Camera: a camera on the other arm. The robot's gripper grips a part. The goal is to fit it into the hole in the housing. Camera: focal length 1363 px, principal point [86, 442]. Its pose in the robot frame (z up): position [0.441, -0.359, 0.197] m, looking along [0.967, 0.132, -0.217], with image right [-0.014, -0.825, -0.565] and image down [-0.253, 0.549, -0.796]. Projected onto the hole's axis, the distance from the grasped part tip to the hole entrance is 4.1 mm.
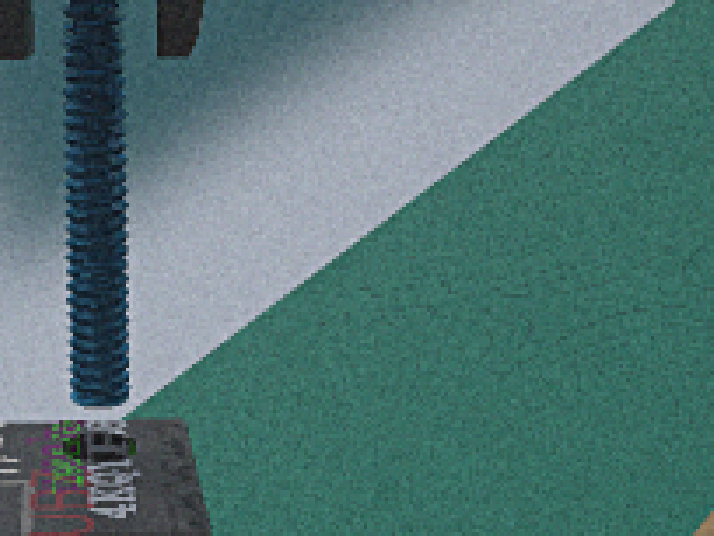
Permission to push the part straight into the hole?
Yes. It's lined up and straight, so slide it straight in.
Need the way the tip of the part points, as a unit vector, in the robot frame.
[0.12, 0.54, -0.83]
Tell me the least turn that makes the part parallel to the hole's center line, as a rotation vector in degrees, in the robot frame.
[0, 0, 0]
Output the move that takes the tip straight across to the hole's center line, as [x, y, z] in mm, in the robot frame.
[0.0, 0.0, 0.0]
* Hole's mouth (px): [100, 446]
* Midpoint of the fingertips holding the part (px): [94, 55]
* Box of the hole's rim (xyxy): [61, 432, 140, 461]
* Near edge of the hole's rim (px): [100, 462]
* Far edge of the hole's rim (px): [100, 432]
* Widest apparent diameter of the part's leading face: 60 px
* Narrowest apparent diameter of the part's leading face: 20 px
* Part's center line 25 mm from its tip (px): [94, 76]
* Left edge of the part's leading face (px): [69, 399]
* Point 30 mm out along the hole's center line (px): [93, 63]
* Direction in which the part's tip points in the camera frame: [0.02, 0.93, 0.37]
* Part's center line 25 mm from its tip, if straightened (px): [94, 76]
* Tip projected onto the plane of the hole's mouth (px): [100, 446]
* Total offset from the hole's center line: 0.1 mm
